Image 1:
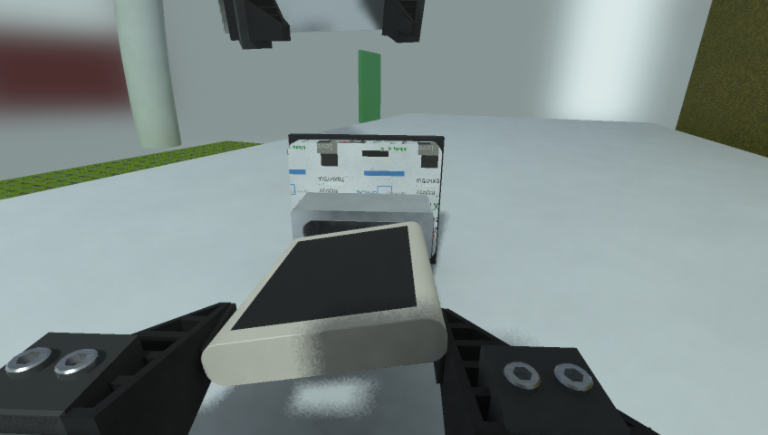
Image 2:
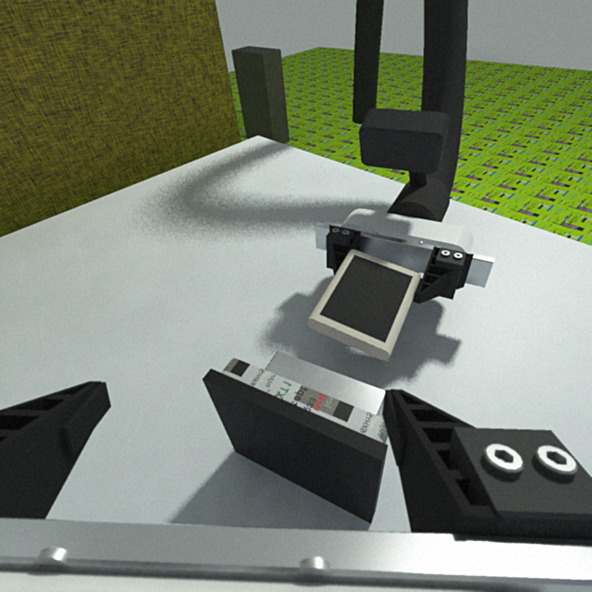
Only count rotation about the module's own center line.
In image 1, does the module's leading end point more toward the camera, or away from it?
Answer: away
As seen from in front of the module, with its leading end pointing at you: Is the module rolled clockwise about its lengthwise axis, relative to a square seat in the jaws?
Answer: yes
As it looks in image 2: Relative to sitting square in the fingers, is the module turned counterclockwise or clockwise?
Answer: clockwise
